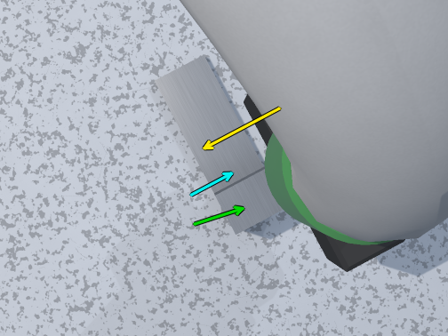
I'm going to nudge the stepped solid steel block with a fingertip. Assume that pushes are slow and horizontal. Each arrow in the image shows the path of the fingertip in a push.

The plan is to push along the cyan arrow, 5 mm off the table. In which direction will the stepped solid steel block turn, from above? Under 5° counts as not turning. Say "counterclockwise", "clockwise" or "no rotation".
no rotation

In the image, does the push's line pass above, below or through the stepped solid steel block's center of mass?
Through it

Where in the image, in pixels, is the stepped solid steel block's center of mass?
(235, 172)

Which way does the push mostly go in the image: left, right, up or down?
right

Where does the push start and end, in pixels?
From (191, 194) to (231, 173)
